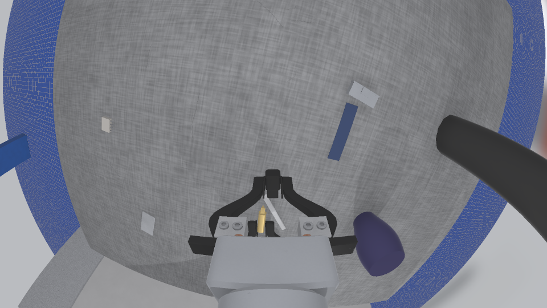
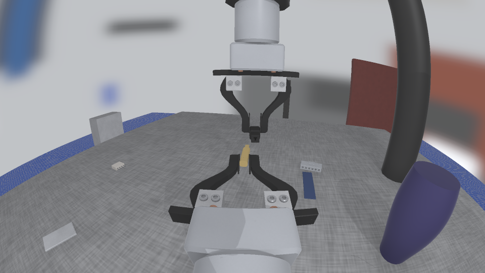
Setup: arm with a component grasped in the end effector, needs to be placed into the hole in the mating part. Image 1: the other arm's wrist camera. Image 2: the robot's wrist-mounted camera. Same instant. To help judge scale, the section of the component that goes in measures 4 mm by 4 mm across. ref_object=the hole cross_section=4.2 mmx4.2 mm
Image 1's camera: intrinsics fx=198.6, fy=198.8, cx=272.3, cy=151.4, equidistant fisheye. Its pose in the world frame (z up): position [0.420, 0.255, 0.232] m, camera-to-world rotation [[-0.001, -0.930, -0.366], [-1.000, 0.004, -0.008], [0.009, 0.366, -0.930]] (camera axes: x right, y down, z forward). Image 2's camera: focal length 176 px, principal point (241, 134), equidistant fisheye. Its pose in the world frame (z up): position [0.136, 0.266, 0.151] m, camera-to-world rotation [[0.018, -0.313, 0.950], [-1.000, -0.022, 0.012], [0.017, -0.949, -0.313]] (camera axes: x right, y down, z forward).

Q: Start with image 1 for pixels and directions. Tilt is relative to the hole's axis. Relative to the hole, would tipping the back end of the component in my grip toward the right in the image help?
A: Yes

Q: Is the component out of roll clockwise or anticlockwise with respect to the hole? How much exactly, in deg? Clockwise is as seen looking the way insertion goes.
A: Unclear from this view: somewhere between 58° clockwise and 15° anticlockwise. I'd look again from closer, or from another side.

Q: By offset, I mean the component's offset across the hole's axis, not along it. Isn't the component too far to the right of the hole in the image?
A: No

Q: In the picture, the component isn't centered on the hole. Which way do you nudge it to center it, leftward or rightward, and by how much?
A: Rightward, 9.0 mm
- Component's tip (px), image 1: (263, 206)
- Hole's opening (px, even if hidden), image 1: (272, 194)
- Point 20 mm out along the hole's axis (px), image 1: (272, 210)
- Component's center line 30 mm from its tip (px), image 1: (260, 227)
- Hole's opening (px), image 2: (255, 138)
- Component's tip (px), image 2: (247, 146)
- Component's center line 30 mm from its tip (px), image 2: (243, 161)
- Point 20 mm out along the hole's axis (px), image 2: (256, 147)
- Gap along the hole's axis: 15.7 mm
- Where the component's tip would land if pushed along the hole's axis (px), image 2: (247, 139)
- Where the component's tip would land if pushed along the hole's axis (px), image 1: (262, 194)
